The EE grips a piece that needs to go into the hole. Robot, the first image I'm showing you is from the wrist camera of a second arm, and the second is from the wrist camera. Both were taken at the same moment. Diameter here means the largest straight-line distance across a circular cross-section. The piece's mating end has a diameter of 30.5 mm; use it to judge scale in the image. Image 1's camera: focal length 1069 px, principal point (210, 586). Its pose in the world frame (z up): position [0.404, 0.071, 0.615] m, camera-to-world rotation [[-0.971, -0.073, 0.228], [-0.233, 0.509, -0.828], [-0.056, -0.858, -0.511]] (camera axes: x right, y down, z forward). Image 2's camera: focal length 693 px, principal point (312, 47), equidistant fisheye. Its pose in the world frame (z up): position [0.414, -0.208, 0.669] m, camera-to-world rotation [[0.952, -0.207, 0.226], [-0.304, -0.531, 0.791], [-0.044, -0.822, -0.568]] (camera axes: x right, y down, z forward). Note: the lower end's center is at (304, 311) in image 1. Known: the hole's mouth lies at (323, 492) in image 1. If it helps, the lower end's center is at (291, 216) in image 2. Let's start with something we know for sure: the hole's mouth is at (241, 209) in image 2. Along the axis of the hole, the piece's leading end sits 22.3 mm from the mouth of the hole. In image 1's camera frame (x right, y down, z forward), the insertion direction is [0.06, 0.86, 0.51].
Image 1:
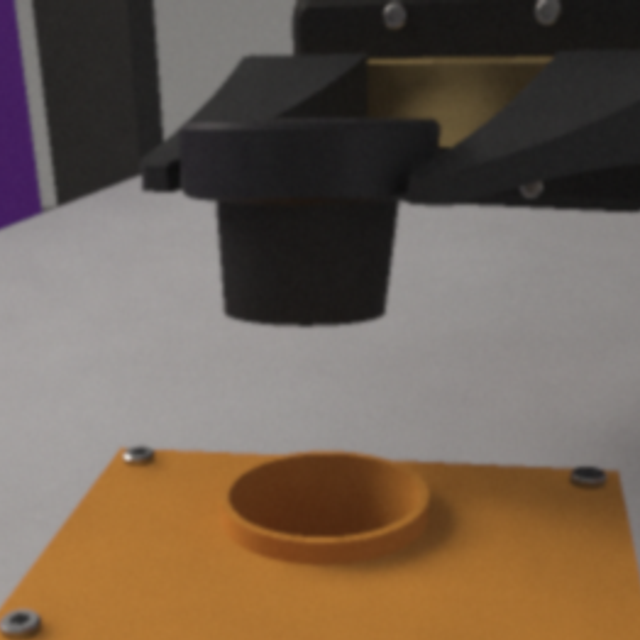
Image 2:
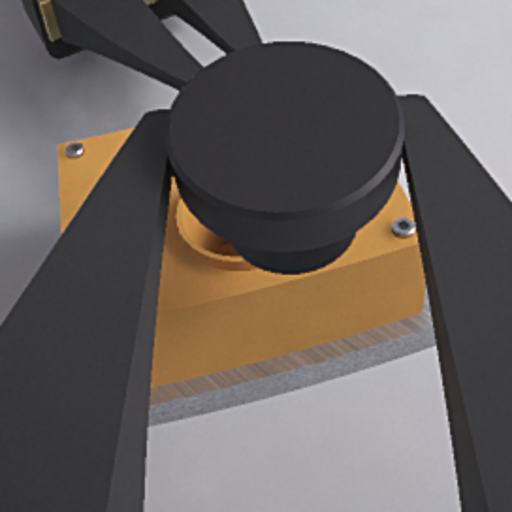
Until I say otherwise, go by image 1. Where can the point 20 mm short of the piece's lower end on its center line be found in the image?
(307, 190)

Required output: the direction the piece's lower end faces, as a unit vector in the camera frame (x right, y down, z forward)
[0.01, 0.91, 0.41]

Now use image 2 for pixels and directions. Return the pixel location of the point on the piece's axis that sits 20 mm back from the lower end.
(286, 156)

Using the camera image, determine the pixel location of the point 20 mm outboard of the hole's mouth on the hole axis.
(232, 152)

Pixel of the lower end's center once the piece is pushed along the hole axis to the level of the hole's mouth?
(297, 279)

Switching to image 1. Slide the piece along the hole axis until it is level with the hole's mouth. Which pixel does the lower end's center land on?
(305, 429)

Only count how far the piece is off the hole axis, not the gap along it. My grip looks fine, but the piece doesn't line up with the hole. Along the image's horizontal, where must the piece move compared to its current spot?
To the right of it.

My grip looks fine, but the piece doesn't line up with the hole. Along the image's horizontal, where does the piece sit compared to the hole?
To the left of it.

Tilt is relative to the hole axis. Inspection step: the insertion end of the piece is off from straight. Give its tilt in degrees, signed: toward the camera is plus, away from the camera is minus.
7°

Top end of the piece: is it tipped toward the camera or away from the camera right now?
away

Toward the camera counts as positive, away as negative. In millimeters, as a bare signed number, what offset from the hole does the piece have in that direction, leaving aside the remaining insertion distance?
-27

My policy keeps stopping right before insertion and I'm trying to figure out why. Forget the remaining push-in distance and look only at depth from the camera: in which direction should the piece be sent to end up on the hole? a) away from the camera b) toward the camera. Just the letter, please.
b

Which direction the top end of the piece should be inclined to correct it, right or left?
It should be inclined to the left.

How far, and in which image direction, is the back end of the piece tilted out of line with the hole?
2° to the right

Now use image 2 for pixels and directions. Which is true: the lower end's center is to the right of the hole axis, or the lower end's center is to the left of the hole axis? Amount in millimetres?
11 mm right

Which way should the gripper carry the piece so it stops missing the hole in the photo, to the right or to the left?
It should carry it to the left.
